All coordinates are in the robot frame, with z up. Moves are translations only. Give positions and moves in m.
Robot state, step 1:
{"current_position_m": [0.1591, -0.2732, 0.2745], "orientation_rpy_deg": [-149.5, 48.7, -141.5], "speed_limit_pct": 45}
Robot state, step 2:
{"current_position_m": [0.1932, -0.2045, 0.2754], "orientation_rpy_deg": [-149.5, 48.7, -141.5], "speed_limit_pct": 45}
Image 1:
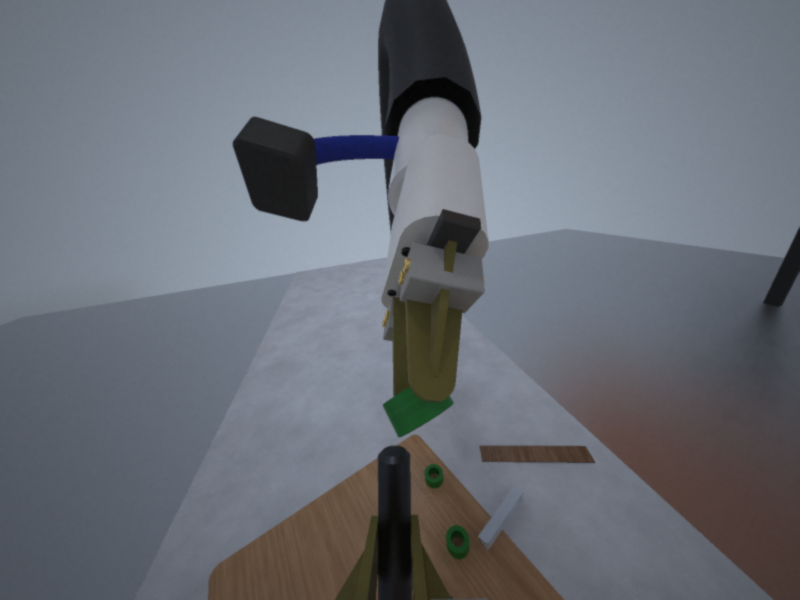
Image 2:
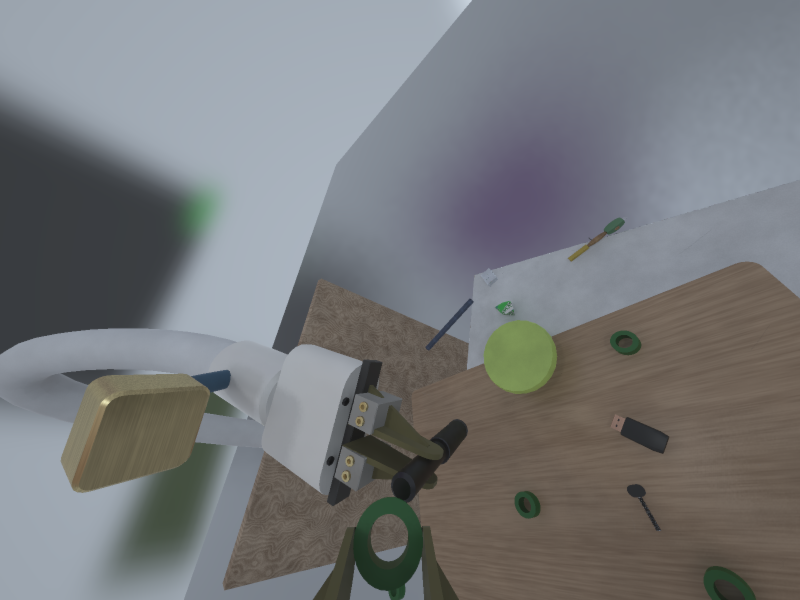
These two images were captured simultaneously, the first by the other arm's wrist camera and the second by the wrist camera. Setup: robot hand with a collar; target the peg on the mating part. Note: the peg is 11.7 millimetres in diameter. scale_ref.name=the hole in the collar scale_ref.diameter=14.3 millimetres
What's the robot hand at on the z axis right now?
0.2754 m
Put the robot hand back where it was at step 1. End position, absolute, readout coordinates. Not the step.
[0.1591, -0.2732, 0.2745]
